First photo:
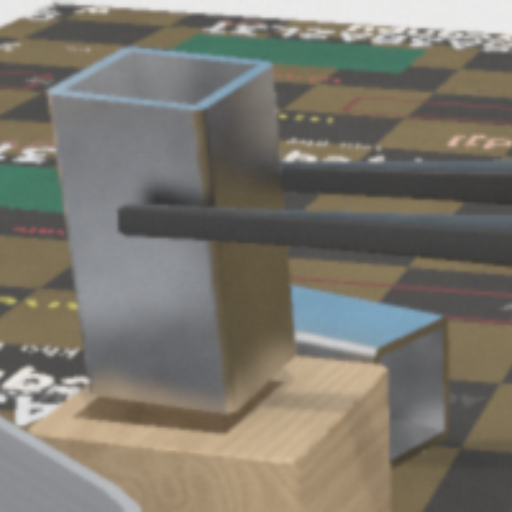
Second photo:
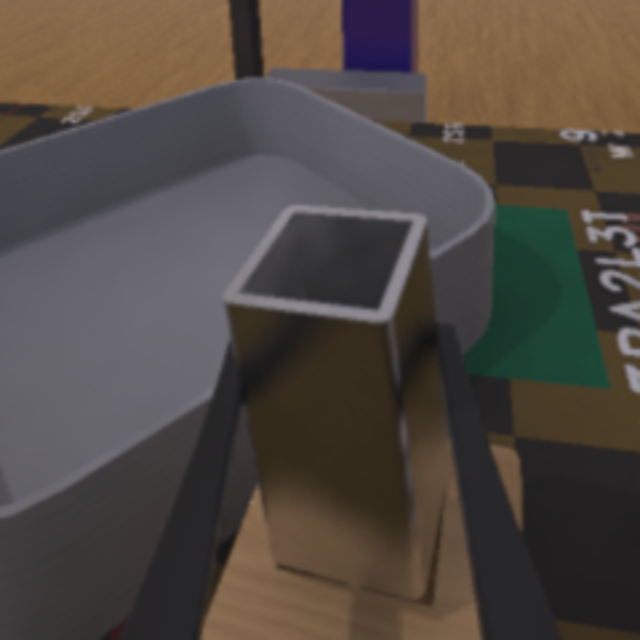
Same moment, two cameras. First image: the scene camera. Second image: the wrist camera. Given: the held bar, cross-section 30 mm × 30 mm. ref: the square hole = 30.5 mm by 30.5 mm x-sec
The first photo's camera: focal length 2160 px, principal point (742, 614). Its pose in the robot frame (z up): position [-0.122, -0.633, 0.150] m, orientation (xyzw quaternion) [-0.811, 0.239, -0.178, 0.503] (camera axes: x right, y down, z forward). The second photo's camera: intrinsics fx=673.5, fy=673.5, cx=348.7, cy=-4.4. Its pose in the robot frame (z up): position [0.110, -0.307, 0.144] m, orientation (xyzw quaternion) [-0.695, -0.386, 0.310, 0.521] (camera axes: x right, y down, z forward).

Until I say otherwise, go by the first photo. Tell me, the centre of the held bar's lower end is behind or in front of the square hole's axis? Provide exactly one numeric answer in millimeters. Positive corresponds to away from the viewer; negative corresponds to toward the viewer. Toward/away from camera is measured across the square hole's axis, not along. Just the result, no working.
-1.1
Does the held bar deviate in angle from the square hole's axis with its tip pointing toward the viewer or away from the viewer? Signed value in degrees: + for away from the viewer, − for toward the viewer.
+5
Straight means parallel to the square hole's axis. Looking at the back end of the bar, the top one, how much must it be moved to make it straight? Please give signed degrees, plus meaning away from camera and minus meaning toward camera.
+5°
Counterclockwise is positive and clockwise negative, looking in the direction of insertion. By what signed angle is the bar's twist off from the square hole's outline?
-4°
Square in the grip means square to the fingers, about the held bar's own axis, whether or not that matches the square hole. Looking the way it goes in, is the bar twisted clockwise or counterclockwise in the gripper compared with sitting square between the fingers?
It's twisted clockwise in the gripper.
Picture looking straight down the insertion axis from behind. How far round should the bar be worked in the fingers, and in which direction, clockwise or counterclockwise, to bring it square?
18° counterclockwise
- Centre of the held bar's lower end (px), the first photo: (195, 372)
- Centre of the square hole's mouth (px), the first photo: (180, 399)
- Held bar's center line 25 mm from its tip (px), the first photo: (181, 248)
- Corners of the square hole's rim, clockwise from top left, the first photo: (70, 417), (138, 366), (284, 381), (226, 434)
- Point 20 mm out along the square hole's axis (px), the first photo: (173, 299)
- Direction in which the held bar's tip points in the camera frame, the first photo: [-0.03, 0.86, 0.51]
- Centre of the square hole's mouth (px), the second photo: (368, 508)
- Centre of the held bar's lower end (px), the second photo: (366, 502)
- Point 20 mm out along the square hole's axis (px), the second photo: (366, 432)
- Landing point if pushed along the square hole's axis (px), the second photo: (366, 523)
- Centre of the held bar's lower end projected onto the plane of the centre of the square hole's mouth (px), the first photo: (197, 400)
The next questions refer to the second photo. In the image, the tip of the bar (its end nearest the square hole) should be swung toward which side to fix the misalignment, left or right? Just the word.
left
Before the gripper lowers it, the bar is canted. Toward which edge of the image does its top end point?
Left
